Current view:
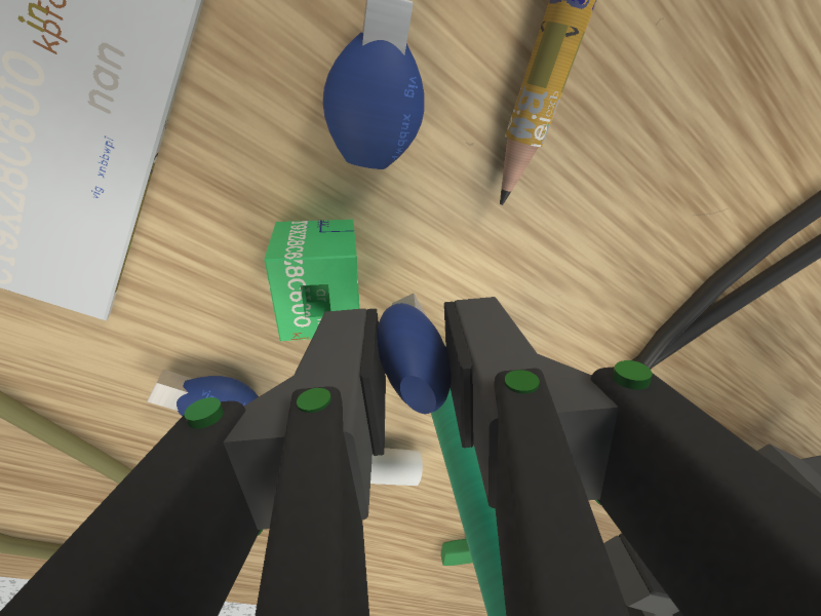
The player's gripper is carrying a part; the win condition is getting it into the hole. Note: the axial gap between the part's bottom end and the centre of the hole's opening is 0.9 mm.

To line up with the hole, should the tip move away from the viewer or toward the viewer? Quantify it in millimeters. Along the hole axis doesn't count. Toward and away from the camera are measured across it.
5.1 mm toward
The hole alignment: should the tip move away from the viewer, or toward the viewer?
toward
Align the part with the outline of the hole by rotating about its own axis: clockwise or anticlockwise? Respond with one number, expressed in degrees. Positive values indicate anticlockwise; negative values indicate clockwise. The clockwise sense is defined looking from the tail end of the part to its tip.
-28
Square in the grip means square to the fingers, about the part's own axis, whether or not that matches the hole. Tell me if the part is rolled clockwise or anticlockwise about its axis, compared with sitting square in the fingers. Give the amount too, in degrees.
23° anticlockwise
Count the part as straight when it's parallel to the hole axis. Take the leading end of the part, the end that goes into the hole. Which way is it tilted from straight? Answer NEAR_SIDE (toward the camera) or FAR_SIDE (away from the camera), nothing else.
FAR_SIDE
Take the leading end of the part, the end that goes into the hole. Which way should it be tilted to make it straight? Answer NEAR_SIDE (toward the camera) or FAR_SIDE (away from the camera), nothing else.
NEAR_SIDE
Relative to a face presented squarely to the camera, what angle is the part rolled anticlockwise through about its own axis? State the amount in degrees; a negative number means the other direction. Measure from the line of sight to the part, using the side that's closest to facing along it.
23
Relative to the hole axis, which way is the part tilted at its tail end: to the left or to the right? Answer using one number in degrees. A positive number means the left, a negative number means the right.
6
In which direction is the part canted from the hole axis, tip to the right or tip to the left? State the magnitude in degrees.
6° right
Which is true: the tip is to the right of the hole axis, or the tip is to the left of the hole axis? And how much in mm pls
22.4 mm right
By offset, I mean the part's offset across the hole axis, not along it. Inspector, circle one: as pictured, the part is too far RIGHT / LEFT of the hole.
Right
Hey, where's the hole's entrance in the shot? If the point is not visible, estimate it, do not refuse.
[316, 301]
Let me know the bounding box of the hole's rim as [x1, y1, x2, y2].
[300, 284, 331, 317]
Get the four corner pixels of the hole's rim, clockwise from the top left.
[300, 285], [328, 284], [331, 315], [304, 317]
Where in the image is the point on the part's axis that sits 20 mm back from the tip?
[414, 356]
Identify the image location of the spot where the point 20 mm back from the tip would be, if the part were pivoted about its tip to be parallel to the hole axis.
[425, 364]
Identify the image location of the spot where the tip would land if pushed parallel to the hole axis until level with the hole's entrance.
[410, 308]
